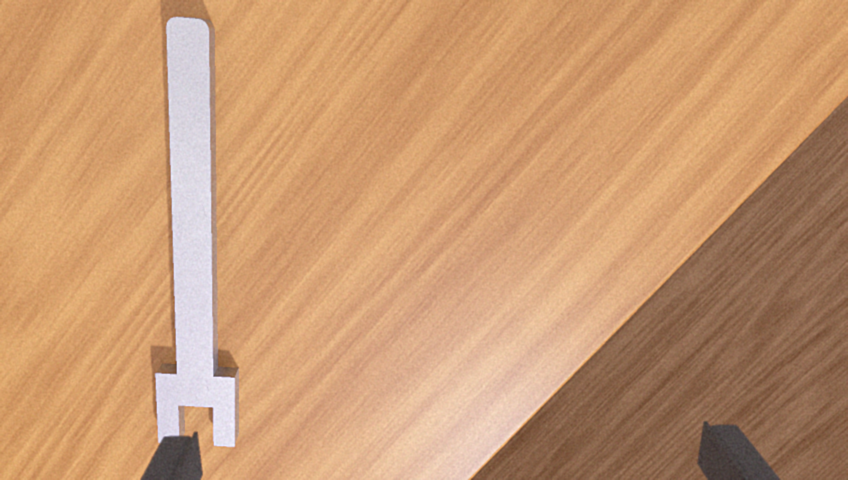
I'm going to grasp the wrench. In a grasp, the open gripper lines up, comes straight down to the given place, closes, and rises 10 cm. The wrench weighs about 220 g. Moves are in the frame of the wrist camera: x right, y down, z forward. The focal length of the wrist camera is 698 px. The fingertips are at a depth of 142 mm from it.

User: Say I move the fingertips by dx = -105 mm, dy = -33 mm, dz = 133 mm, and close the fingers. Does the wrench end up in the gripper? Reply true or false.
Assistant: false

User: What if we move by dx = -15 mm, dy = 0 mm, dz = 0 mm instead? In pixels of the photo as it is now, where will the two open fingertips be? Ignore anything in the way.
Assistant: (125, 452) and (626, 442)

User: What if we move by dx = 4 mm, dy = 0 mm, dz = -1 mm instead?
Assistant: (218, 454) and (720, 443)
